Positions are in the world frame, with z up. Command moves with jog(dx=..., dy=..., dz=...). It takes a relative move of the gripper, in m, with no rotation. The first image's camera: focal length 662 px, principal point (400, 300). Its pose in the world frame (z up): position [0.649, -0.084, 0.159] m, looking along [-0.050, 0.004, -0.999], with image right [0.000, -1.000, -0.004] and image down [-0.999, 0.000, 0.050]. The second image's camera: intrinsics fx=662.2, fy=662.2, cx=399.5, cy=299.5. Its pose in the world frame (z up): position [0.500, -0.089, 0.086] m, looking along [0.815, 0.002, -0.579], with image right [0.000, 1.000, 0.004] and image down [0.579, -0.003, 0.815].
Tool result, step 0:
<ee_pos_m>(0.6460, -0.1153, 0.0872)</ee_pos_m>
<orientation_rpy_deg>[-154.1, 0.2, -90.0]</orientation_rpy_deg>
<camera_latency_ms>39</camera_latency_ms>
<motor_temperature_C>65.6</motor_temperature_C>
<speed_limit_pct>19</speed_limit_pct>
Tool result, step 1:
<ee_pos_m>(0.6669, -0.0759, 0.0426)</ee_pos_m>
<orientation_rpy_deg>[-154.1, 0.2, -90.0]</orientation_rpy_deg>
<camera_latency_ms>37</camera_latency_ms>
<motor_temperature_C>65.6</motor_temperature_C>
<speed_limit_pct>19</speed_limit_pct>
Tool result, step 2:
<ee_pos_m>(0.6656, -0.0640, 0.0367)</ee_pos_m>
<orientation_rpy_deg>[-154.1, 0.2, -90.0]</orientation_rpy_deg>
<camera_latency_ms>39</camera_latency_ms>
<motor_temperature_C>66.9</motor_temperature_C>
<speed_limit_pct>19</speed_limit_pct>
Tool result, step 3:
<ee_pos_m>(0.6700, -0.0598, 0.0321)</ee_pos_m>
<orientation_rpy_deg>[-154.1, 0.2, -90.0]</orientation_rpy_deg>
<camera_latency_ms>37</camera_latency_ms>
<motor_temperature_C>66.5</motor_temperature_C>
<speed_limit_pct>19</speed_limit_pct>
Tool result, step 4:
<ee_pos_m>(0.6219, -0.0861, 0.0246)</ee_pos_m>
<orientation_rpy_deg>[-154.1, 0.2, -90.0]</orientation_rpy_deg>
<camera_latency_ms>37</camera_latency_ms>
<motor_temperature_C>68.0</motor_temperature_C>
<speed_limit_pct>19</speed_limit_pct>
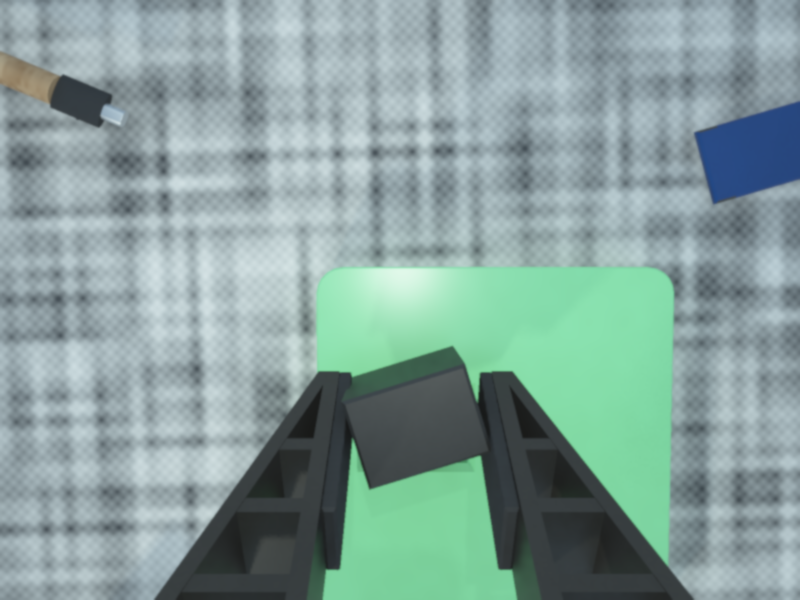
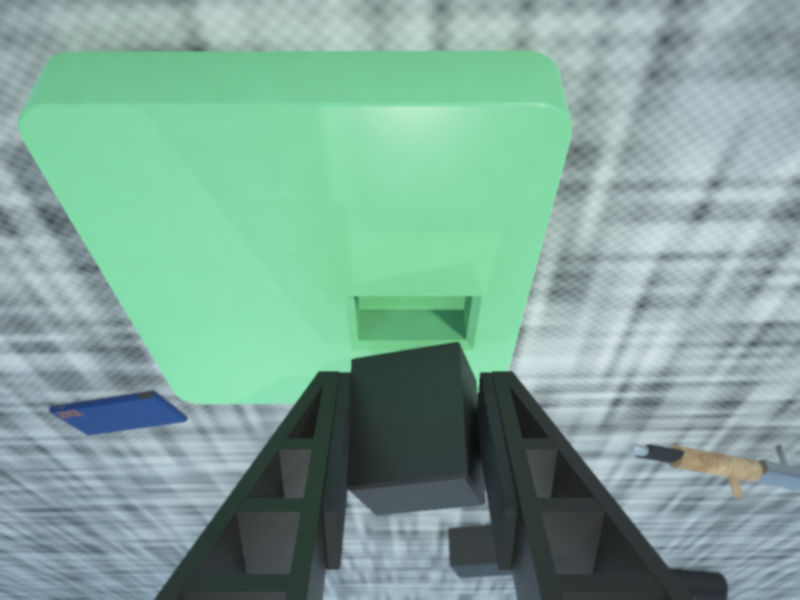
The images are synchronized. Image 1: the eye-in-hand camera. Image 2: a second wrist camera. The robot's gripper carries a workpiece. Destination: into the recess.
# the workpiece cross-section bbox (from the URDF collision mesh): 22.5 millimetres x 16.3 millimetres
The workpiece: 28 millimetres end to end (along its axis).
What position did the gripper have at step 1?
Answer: (0.6669, -0.0759, 0.0426)

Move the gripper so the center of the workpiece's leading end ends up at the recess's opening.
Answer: jog(dx=-0.0080, dy=-0.0006, dz=-0.0055)

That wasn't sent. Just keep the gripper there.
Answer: jog(dx=0.0000, dy=0.0000, dz=0.0000)
